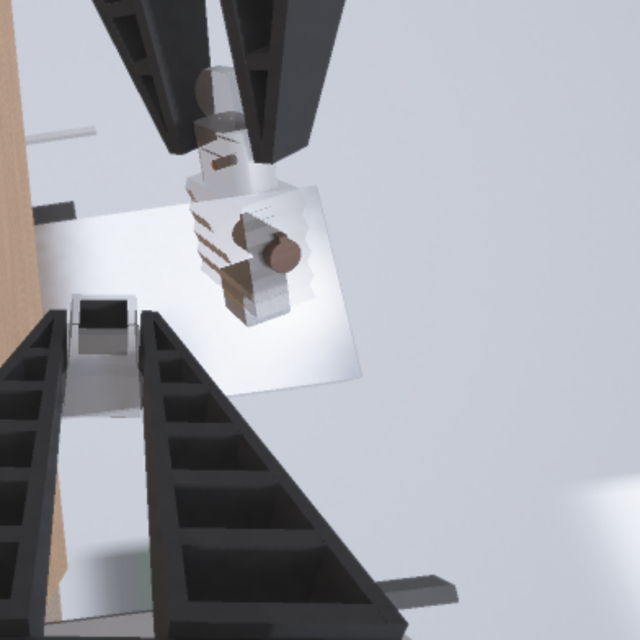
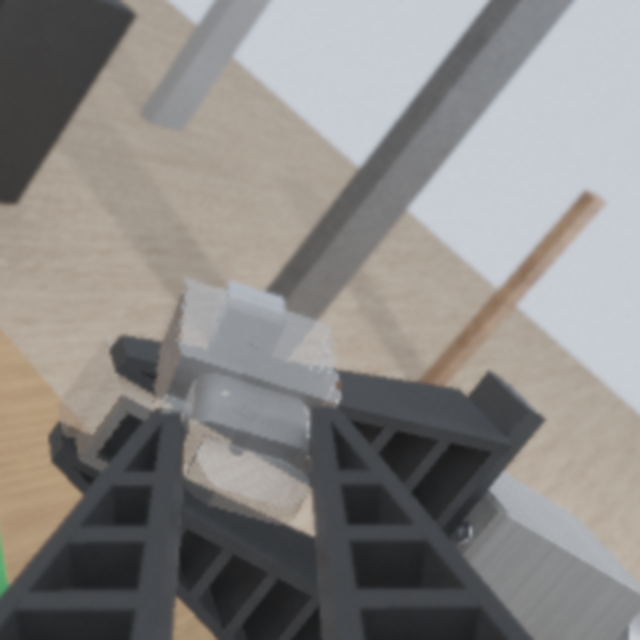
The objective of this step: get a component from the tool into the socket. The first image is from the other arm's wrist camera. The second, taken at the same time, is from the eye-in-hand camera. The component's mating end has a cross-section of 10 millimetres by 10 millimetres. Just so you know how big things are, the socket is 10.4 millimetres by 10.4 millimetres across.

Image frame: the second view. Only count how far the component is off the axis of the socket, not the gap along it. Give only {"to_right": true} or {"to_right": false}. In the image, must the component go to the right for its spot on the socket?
{"to_right": false}
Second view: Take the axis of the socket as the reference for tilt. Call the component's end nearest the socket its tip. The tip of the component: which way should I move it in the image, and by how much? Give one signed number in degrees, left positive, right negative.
16°
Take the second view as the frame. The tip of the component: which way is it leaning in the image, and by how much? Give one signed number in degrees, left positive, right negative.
-16°
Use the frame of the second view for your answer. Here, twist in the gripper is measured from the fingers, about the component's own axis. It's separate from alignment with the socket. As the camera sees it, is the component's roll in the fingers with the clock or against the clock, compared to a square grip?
with the clock
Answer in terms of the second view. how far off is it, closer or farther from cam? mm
closer, 17.2 mm
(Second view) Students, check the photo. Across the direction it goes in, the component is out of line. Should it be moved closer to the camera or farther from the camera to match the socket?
Farther
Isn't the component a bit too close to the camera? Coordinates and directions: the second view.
Yes
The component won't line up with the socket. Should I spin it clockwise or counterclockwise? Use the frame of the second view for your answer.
Spin it 17° clockwise.
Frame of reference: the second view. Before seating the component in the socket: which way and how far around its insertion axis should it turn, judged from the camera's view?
clockwise 17°
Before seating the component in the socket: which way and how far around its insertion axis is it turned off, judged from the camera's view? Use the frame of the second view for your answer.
counterclockwise 17°
